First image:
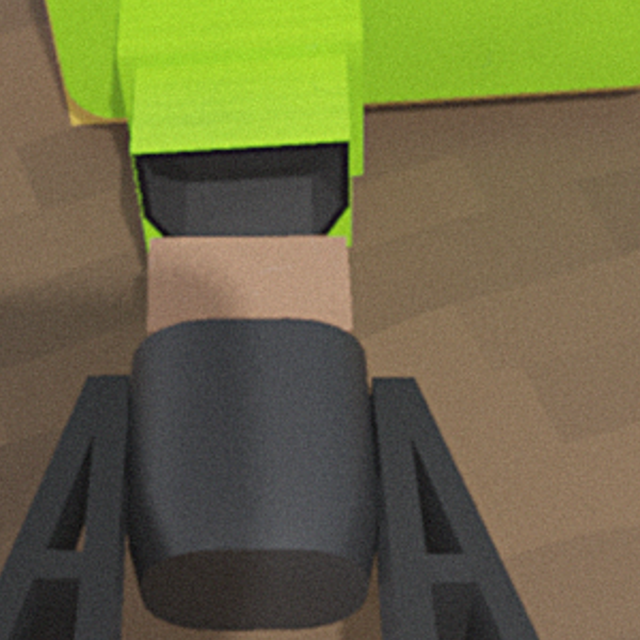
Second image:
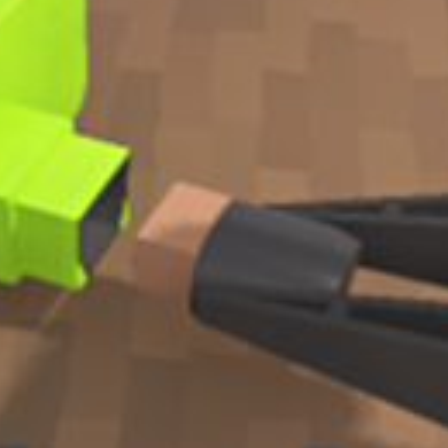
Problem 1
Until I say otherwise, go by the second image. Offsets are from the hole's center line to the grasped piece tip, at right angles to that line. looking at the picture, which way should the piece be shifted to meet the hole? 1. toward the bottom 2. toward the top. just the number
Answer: 2

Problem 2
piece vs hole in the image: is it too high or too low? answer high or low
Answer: low

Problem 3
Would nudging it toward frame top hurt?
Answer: No

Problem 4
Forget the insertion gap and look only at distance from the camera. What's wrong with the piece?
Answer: Too far from the camera.

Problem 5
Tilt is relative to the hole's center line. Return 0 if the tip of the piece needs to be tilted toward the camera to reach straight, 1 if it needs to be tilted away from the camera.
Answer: 1

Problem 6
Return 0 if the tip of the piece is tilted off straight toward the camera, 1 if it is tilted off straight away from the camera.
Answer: 0
